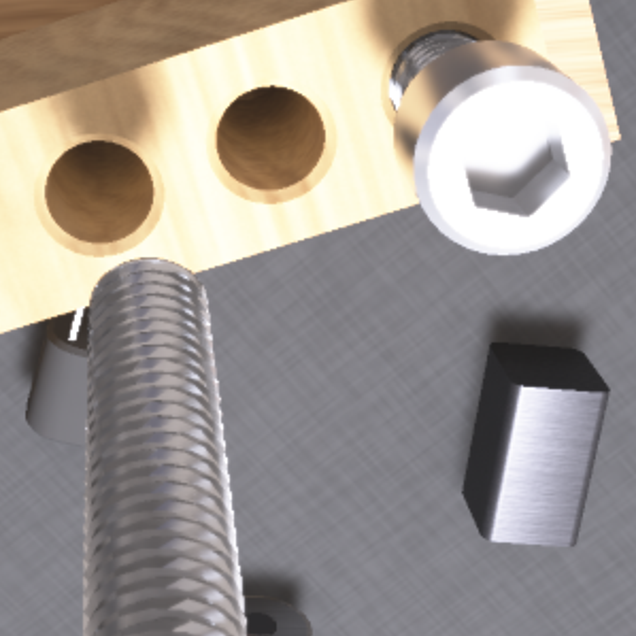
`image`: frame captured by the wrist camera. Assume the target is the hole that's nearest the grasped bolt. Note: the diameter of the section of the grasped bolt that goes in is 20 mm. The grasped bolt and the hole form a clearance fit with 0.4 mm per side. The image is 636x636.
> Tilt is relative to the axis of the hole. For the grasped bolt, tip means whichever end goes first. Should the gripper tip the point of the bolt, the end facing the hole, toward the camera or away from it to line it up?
Away from it
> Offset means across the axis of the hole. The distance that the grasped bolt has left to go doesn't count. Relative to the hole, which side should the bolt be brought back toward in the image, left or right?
Left
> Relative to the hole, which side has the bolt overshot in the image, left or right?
Right
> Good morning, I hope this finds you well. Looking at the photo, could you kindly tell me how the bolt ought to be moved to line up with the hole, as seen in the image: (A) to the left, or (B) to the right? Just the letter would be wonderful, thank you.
A
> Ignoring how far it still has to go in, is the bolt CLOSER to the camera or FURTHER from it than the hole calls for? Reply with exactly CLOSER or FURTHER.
FURTHER
